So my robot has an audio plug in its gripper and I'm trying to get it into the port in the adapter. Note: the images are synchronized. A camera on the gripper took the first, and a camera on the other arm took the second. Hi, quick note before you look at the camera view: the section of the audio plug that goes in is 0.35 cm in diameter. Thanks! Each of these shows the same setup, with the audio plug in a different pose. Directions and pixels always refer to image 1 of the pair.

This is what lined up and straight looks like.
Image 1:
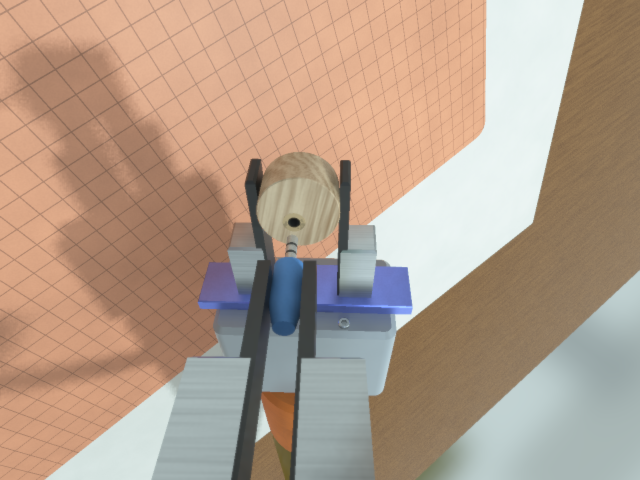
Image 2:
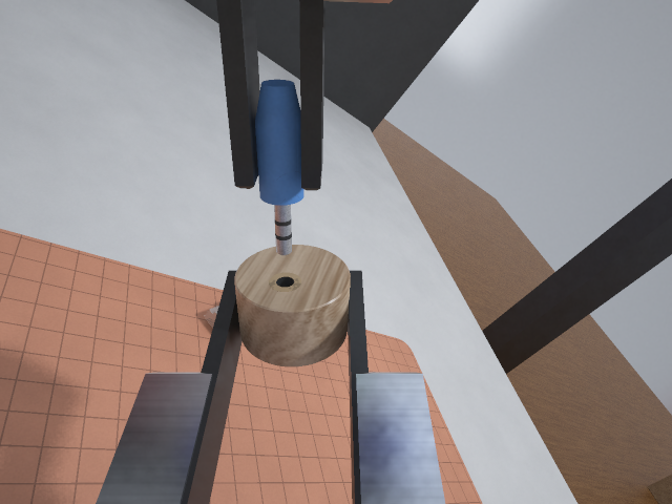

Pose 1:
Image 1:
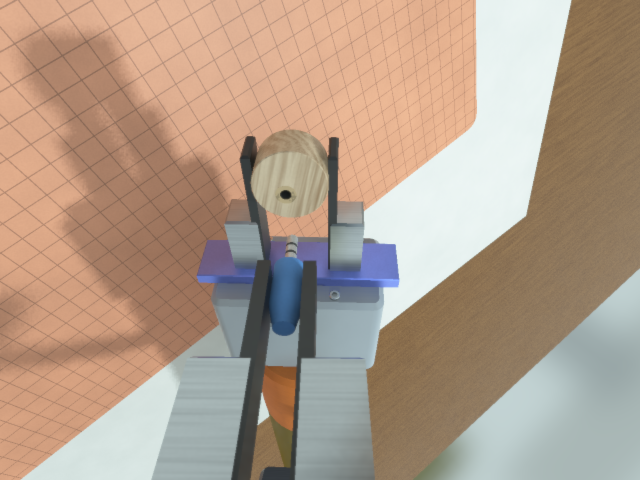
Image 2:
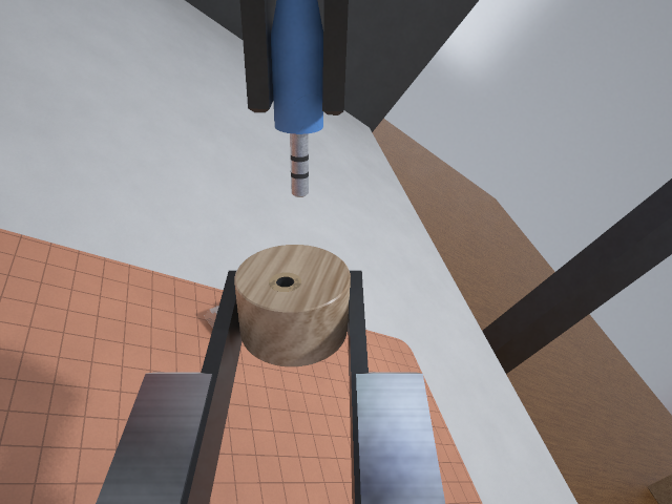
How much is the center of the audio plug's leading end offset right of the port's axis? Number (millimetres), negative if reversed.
3.9
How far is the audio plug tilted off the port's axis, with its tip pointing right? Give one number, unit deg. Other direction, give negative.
0.0
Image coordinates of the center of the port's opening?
x=285, y=194
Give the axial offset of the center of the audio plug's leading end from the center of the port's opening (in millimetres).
22.9 mm

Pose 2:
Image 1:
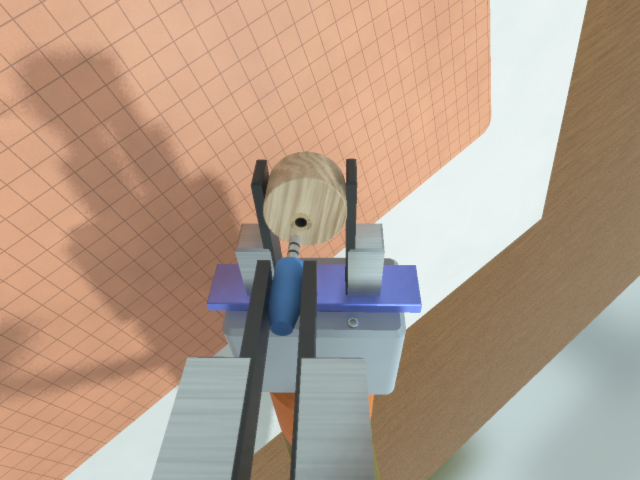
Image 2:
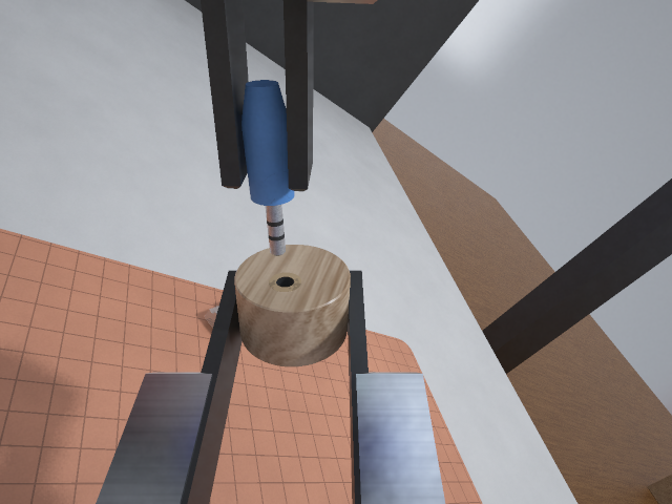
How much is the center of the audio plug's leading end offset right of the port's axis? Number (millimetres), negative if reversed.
-1.3
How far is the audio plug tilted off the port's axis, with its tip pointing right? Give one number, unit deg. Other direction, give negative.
2.3
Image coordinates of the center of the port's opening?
x=300, y=222
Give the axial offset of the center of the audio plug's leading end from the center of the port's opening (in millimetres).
8.0 mm

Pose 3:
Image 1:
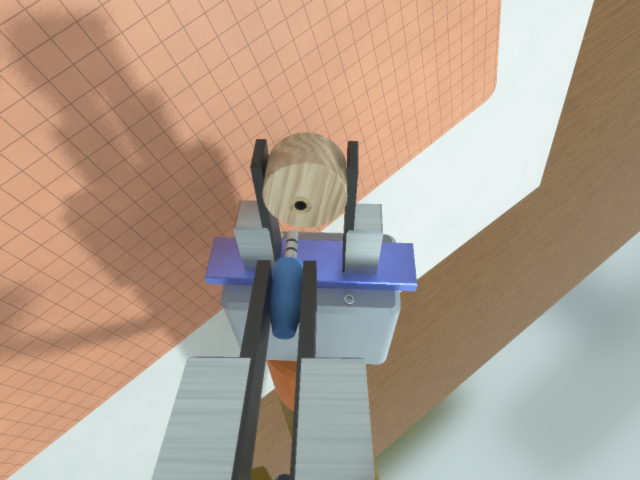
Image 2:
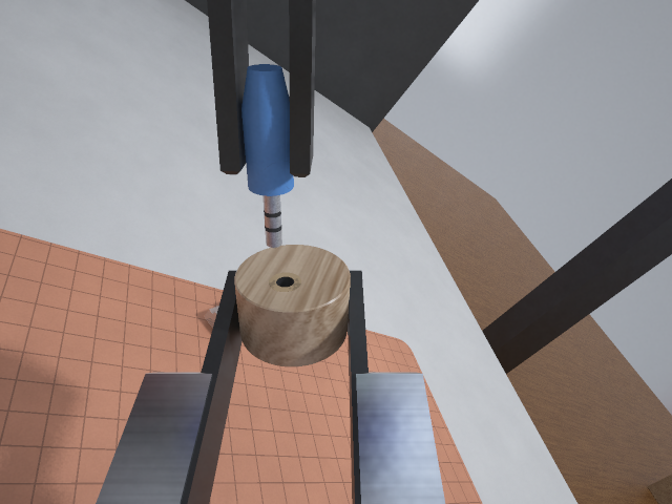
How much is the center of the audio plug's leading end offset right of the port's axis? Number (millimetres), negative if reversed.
-1.7
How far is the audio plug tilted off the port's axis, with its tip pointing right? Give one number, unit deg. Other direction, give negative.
-0.1
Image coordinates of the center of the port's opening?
x=300, y=205
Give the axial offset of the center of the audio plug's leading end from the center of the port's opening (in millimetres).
11.0 mm
